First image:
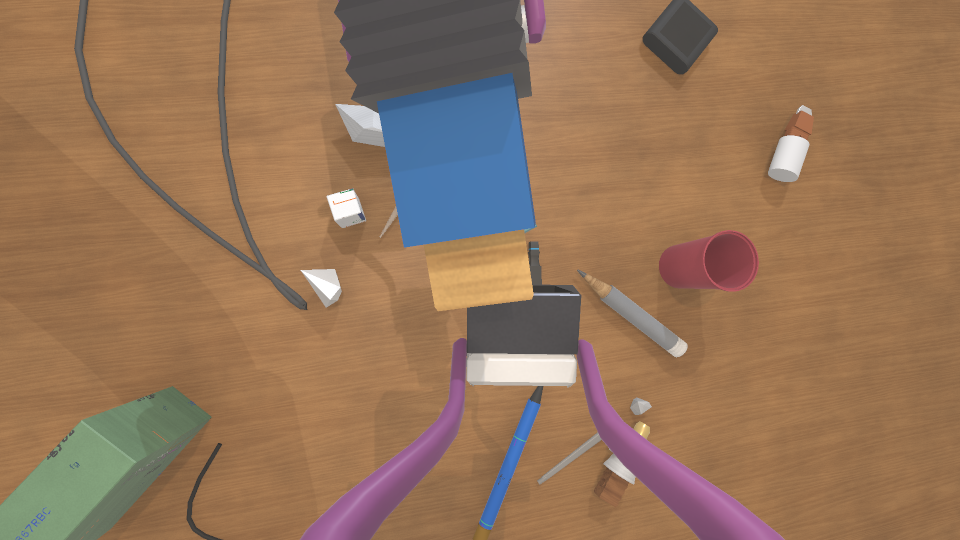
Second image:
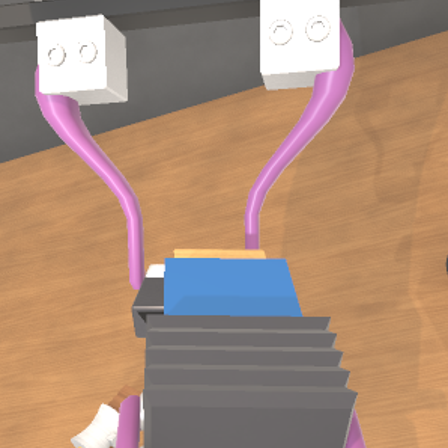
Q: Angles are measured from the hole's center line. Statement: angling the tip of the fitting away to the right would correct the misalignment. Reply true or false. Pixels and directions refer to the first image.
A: false
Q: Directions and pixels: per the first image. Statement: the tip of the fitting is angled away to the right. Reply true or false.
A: true
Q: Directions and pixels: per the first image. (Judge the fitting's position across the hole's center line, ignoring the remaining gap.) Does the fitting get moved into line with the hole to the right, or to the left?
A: right
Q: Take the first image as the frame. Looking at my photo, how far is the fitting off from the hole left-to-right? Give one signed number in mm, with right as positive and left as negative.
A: -8.1 mm
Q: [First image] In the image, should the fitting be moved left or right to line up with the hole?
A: Right
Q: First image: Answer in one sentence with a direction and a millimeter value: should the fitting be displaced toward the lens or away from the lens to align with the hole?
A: It should be displaced 18.8 mm away from the lens.
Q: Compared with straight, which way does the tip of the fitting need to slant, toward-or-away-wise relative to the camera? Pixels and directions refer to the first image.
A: Away from the camera
